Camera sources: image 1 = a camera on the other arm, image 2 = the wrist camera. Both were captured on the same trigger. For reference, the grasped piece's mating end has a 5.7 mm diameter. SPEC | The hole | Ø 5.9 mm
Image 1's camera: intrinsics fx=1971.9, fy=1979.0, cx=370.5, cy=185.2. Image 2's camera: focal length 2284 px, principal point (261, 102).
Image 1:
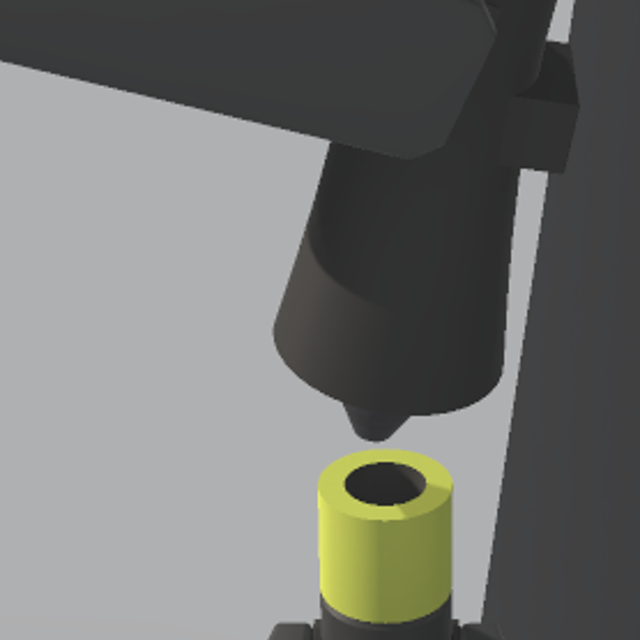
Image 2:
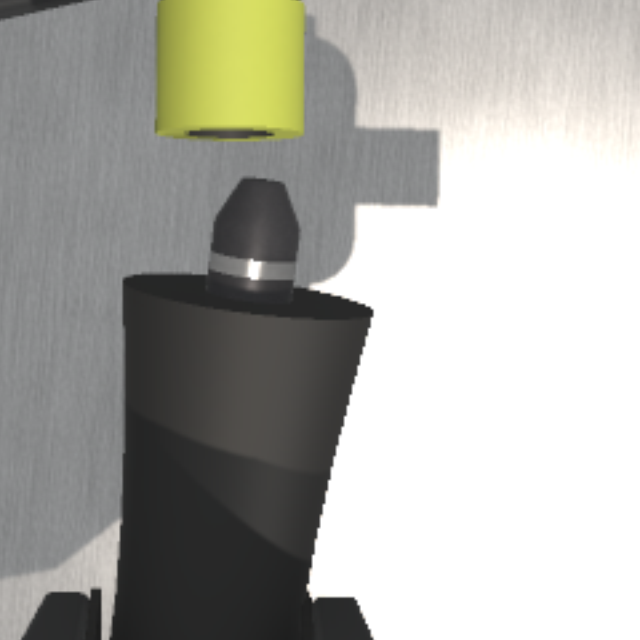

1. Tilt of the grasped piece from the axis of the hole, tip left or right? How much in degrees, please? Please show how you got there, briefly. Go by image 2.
Tip at (263, 180)
20 mm back along its center line: (224, 483)
If it were straight, that would be at (260, 493)
The difference has a component of 36.3 px left
At about 15.49 px/mm, that's 36.3 / 15.49 = 2.3 mm
Its tail end leans asin(2.3 / 20) = 7° that way, so its tip points right
Answer: right, 7°
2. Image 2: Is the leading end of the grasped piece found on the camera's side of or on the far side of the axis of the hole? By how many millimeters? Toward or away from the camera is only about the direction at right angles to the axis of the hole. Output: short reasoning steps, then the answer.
Image 2: tip at (263, 180), hole at (229, 133)
Image 1: tip at (372, 430), hole at (385, 483)
Let g be the gap along the axis, d the offset away from image 2's camera, and s the offset to the right in image 2
s ≈ 2.2 mm
In image 2 it looks 3.0 mm out along the axis: 0.99 g + 0.1 d = 3.0
In image 1 it looks -0.9 mm across the axis (right is positive): 1.0 d + 0.01 s = -0.9
Solving: g = 3.1 mm, d = -0.9 mm
Answer: camera's side, 0.9 mm
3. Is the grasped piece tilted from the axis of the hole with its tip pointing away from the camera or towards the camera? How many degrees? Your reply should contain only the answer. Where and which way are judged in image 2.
towards, 10°
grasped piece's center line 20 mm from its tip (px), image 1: (418, 192)
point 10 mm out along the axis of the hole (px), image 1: (384, 359)
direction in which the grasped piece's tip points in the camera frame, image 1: [-0.15, 0.86, 0.49]
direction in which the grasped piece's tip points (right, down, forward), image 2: [0.13, -0.99, -0.05]
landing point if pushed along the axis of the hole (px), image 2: (263, 132)
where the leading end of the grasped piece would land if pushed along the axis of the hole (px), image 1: (372, 467)
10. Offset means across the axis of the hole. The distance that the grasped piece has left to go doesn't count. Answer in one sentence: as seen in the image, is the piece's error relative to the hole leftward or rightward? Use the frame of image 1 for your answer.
Its error is leftward.
